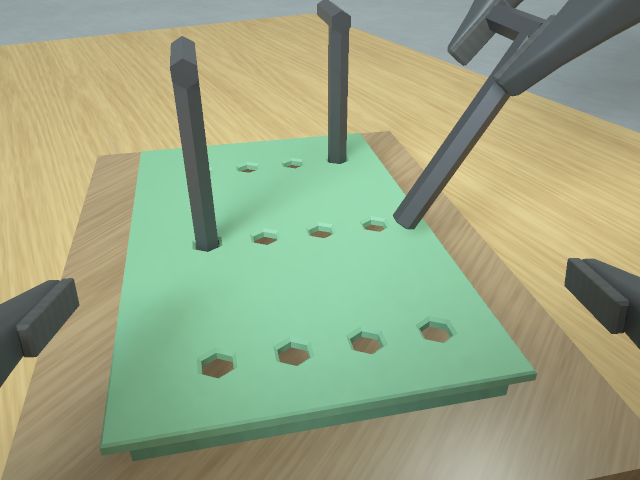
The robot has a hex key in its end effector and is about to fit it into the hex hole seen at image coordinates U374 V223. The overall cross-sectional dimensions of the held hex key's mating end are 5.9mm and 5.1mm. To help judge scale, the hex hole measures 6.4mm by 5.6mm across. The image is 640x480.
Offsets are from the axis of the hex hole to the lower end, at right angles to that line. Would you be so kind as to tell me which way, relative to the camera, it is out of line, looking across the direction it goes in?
Toward the camera

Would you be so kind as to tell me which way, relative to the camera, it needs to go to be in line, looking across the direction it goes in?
Away from the camera

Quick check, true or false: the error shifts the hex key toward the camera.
True

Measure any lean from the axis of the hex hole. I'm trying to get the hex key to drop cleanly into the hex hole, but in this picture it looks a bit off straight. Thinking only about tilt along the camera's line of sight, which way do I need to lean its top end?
Toward the camera

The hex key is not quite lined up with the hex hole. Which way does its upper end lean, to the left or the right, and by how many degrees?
To the right, 29°

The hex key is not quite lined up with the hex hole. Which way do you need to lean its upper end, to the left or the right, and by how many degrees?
To the left, 29°

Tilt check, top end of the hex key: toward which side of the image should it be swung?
Left

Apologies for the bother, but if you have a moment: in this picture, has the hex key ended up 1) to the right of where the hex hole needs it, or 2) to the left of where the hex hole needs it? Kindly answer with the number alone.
1

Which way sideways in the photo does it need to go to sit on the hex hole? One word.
left

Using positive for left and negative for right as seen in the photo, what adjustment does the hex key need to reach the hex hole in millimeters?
+6.5 mm
